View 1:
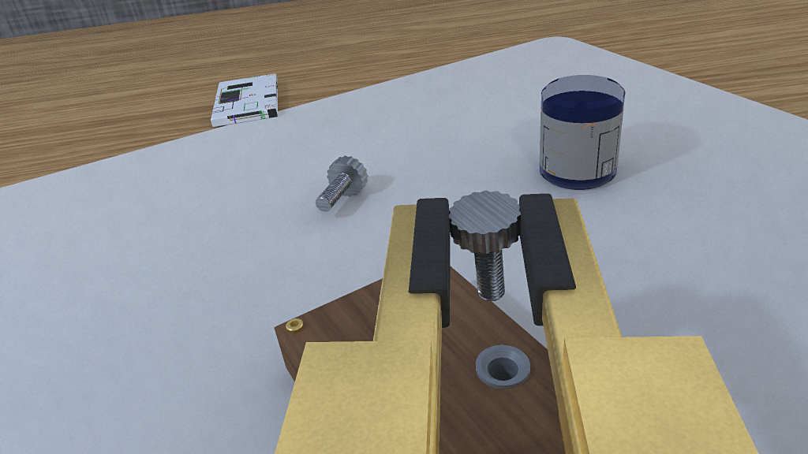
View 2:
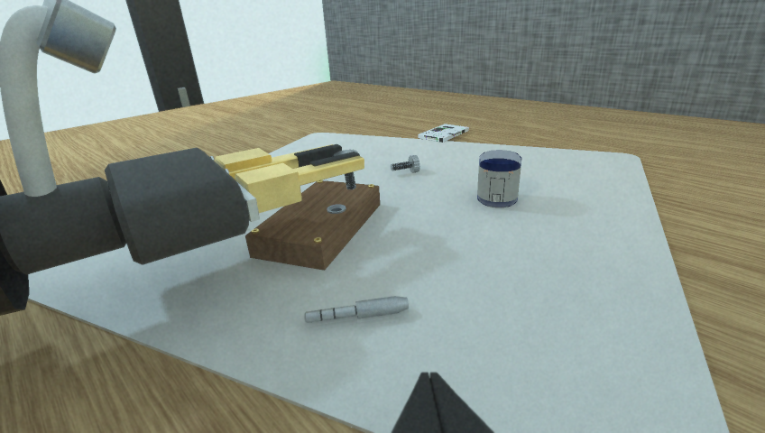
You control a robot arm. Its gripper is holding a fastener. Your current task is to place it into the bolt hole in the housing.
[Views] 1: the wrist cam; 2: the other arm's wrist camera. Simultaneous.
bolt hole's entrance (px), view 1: [502, 364]
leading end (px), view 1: [491, 292]
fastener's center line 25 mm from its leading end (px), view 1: [485, 225]
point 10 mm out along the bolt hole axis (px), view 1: [502, 338]
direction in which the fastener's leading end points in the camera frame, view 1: [0.15, 0.78, 0.60]
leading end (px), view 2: [351, 188]
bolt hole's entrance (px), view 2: [336, 208]
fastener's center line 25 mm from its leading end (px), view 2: [346, 159]
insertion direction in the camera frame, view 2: [0.05, 0.89, 0.44]
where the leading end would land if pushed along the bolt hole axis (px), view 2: [352, 201]
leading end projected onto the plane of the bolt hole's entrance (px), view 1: [492, 322]

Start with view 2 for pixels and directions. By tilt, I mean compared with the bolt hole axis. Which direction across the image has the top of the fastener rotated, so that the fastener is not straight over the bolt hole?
Left

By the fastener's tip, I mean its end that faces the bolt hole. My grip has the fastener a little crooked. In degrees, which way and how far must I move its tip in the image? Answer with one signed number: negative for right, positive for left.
4°

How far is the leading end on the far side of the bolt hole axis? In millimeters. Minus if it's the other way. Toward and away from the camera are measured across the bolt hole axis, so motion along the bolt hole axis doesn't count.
9.7

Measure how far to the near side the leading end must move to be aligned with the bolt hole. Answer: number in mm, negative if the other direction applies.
9.7

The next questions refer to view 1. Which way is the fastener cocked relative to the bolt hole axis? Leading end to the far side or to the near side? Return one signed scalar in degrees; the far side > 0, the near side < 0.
4
